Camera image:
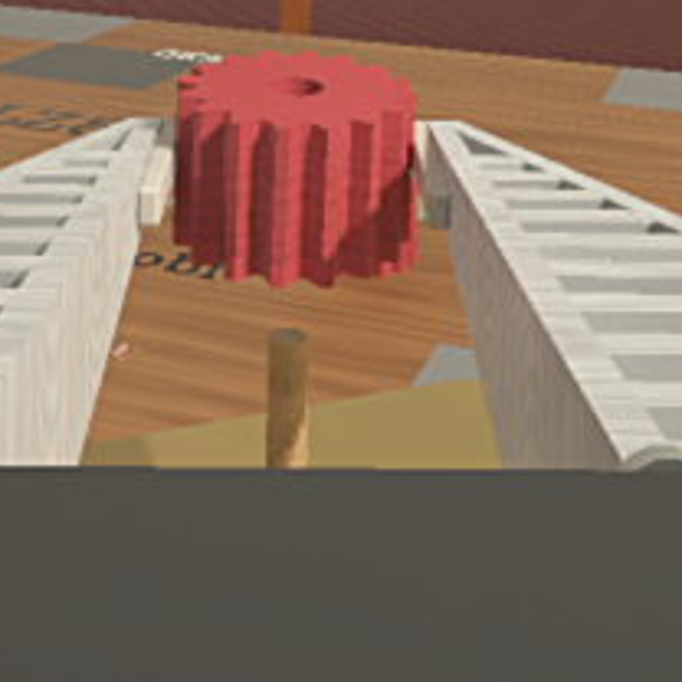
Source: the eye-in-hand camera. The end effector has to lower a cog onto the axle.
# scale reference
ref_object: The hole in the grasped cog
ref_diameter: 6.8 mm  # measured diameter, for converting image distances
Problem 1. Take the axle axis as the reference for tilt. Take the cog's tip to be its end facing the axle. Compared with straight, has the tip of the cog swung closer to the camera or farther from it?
farther

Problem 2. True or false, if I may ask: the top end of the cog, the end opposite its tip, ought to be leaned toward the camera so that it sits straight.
False

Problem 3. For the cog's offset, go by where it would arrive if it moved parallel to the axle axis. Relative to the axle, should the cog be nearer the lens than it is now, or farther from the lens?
Farther

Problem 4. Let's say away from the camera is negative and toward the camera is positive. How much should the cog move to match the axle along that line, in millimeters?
-3.1 mm
